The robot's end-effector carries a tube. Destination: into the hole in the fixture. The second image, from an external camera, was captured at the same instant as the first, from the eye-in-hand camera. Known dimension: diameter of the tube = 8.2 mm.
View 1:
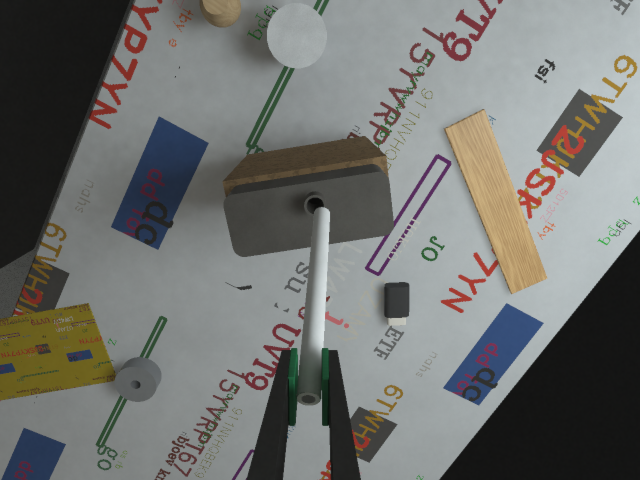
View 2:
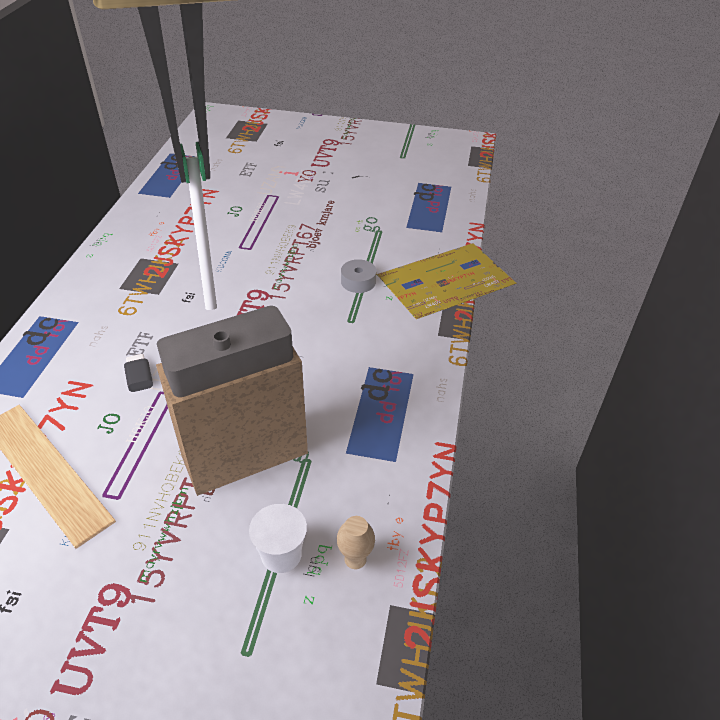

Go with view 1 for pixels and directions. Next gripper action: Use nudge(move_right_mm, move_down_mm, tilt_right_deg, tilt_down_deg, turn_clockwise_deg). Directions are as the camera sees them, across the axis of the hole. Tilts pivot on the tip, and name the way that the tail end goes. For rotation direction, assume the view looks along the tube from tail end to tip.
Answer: nudge(-3.2, 4.0, 4, -20, 0)
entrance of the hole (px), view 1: x=315, y=205
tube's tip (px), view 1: x=322, y=213
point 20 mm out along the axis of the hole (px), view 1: x=315, y=215
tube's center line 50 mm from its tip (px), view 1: x=316, y=282
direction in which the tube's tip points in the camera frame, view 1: [0.05, -0.63, 0.78]
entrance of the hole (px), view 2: x=220, y=335
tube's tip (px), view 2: x=211, y=308
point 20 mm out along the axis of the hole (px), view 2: x=217, y=316
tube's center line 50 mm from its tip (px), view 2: x=202, y=239
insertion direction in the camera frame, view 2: [-0.02, 0.70, 0.71]
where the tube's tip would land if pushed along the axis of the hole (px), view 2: x=217, y=340
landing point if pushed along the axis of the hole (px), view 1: x=320, y=199
